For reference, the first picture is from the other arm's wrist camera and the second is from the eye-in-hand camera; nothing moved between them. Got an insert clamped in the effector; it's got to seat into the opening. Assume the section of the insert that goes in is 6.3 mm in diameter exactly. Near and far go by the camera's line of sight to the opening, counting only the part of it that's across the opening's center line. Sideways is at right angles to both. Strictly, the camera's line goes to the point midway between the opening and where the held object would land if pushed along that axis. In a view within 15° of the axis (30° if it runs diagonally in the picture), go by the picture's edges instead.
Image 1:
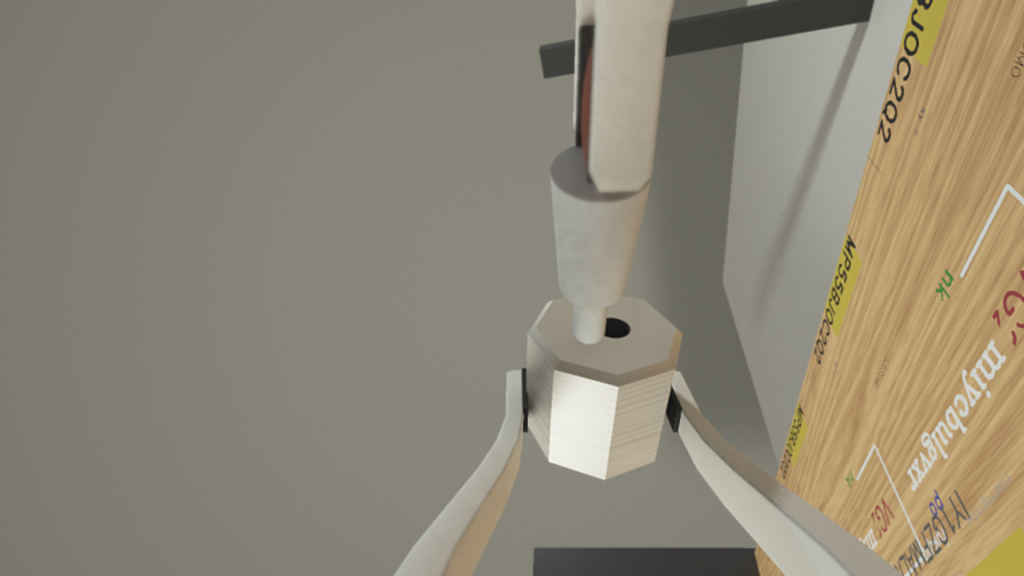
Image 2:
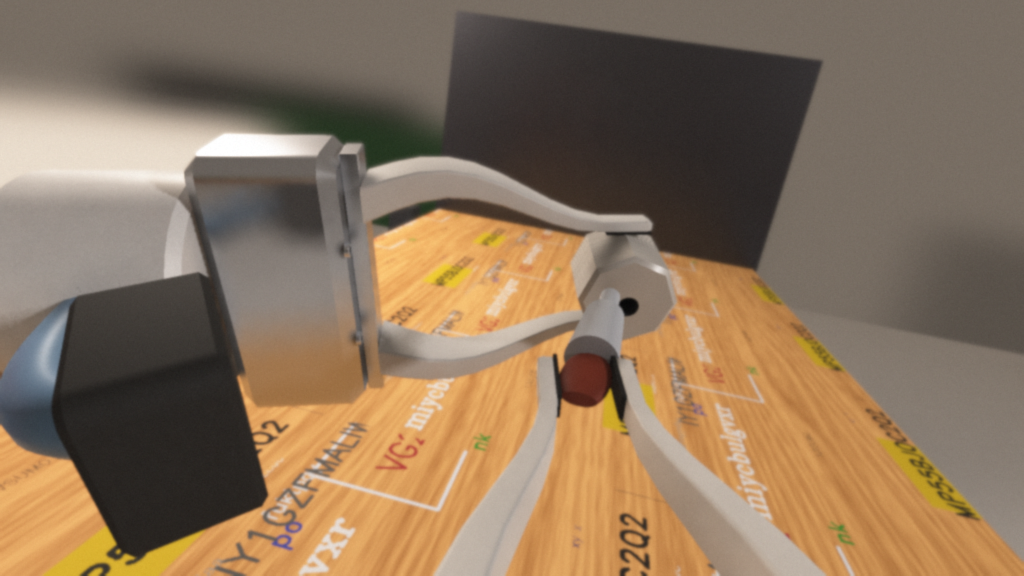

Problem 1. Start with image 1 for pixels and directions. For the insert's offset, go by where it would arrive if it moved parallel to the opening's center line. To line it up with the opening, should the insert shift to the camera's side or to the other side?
the other side

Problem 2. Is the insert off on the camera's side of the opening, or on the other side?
the camera's side

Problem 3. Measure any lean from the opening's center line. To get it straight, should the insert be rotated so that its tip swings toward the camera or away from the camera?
Toward the camera

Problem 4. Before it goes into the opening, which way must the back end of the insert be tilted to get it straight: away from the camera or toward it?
The back end must be tilted 17° away from the camera.

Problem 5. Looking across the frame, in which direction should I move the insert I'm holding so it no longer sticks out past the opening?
To the right.

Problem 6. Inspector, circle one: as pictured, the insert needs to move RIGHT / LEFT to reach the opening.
Right
